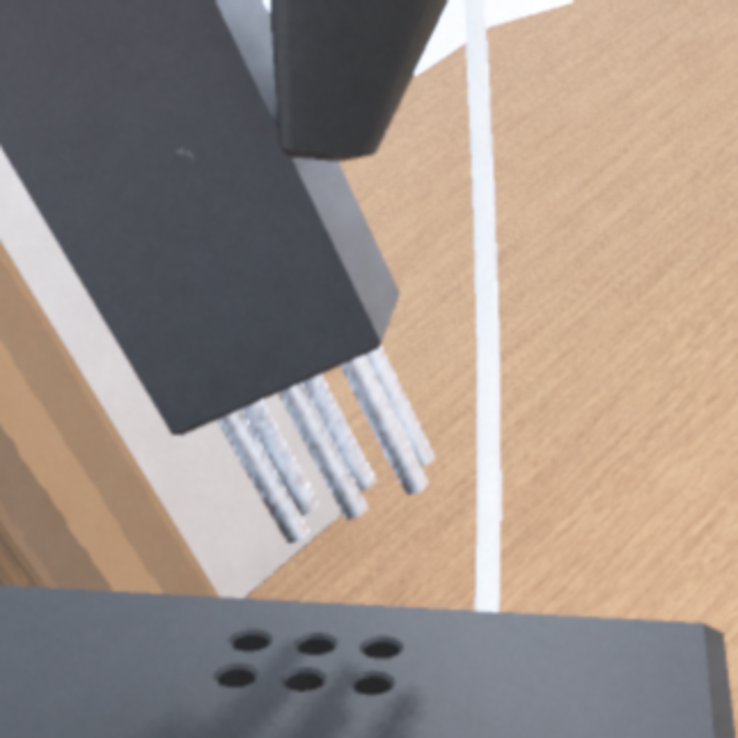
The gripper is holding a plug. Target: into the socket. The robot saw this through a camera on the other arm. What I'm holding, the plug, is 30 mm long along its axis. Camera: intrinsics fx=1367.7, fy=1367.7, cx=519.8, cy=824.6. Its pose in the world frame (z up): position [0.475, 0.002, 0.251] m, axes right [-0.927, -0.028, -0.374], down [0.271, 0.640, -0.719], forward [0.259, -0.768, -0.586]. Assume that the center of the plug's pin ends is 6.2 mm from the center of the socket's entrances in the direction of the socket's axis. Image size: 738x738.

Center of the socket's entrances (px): [310, 661]
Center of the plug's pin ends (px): [360, 499]
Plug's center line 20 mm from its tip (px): [156, 112]
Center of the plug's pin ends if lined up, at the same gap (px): [301, 553]
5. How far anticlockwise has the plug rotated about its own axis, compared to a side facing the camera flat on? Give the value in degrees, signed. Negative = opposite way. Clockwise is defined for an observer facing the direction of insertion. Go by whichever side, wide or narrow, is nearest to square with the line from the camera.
-18
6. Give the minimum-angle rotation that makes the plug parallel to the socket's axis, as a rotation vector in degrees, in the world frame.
[-2, -25, -1]
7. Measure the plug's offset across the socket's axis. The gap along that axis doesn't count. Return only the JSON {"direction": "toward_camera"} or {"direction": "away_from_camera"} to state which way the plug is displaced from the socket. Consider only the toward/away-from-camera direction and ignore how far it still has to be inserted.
{"direction": "away_from_camera"}
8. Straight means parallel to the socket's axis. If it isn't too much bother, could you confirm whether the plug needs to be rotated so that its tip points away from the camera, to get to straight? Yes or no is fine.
Yes
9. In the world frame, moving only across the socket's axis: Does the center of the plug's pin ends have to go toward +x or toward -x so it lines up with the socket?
+x
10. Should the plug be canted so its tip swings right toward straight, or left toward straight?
Left
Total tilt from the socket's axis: 25°
